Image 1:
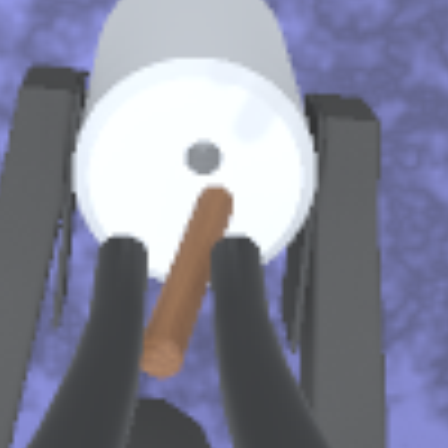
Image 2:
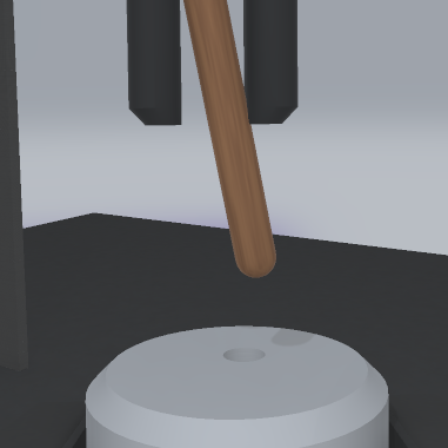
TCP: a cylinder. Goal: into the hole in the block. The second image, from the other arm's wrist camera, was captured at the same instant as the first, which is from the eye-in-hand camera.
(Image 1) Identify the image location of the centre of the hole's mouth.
(203, 158)
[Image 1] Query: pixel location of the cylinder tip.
(218, 195)
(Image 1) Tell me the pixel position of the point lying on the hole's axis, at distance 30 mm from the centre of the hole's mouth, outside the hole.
(208, 249)
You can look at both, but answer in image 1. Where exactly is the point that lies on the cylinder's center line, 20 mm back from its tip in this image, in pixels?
(192, 266)
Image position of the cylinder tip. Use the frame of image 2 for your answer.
(259, 276)
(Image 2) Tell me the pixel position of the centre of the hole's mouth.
(244, 354)
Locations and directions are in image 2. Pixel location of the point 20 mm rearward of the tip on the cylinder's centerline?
(227, 116)
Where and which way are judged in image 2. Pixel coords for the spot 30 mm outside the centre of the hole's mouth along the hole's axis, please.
(241, 114)
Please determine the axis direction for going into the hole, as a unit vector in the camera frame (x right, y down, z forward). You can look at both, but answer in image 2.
[0.01, 1.00, 0.05]
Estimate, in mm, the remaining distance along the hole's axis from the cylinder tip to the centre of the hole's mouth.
10.2 mm
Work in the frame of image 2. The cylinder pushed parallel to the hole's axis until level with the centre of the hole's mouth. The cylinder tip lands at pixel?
(260, 357)
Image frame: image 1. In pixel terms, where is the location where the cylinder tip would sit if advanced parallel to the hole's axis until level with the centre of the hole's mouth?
(216, 167)
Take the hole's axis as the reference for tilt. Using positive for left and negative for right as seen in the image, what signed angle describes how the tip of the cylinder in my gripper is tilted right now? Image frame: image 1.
-11°
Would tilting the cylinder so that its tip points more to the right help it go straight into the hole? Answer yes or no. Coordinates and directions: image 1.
no
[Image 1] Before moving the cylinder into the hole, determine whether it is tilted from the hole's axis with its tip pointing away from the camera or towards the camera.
Towards
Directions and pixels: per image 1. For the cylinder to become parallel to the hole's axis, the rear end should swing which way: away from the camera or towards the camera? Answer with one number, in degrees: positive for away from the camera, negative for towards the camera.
-2
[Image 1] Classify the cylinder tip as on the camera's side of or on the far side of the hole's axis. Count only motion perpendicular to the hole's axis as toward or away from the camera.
Far side
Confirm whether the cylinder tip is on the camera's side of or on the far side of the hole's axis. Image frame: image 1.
Far side
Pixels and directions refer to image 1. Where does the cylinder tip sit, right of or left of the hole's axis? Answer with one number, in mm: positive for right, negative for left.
1.8
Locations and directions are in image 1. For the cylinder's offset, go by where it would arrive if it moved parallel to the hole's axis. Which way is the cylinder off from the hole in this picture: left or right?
right
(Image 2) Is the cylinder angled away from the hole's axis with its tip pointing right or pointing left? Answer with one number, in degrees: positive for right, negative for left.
10
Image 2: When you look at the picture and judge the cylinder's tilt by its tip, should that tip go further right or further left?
The tip should go further left.
